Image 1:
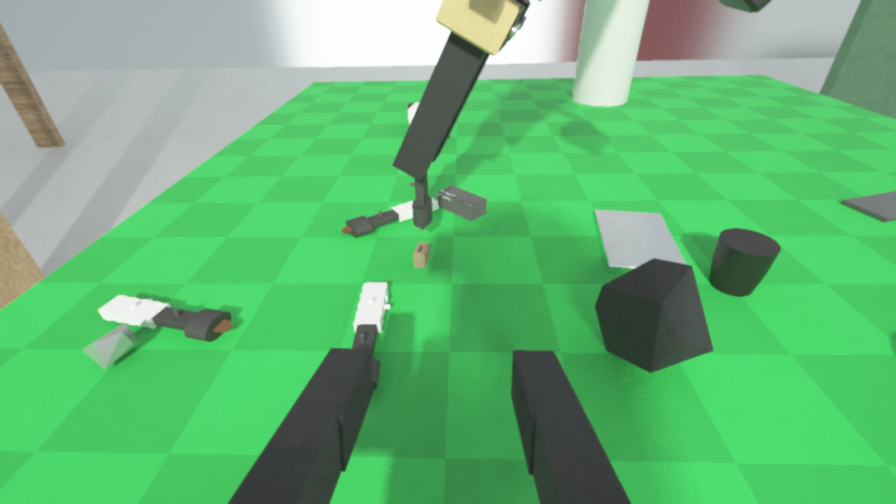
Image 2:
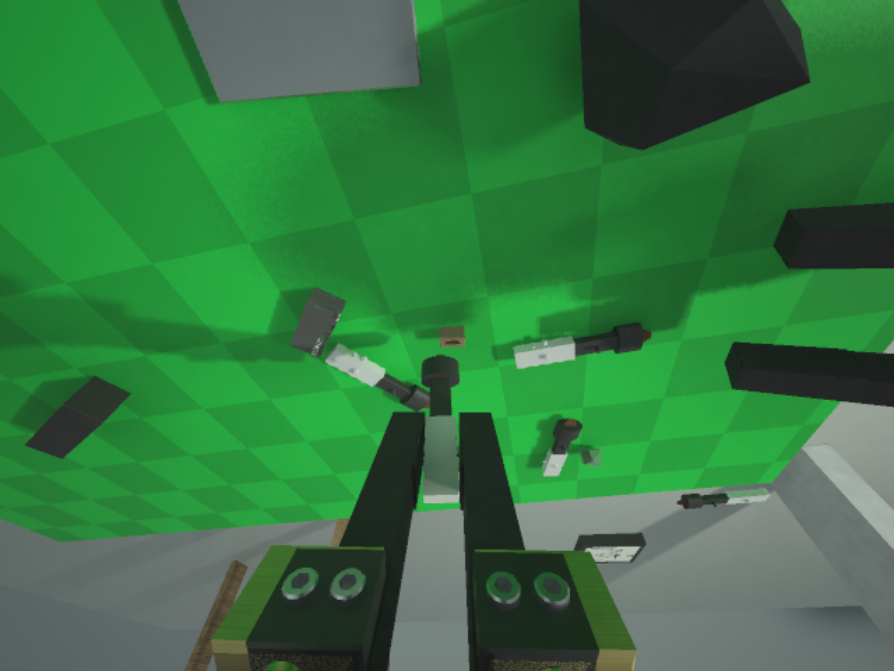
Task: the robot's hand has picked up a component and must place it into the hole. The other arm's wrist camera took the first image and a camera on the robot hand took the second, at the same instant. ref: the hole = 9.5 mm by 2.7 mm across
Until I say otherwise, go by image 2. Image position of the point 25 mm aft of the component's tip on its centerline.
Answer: (440, 391)
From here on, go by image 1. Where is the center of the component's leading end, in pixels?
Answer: (423, 228)
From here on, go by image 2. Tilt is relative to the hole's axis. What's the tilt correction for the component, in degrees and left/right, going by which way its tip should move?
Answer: 2° right
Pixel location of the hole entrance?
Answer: (452, 342)
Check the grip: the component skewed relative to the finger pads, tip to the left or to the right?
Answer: Left
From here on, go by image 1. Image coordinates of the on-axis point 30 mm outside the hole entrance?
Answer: (418, 204)
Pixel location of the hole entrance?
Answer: (421, 248)
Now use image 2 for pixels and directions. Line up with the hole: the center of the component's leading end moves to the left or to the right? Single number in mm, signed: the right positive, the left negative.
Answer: 6.4
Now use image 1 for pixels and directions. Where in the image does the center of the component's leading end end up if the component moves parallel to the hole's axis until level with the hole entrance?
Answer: (424, 242)
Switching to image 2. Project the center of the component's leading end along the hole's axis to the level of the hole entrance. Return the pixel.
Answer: (440, 342)
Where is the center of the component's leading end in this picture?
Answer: (440, 355)
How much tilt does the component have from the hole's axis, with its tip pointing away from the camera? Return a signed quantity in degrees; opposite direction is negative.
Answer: 1
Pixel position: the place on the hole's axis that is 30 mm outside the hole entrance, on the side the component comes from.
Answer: (452, 384)
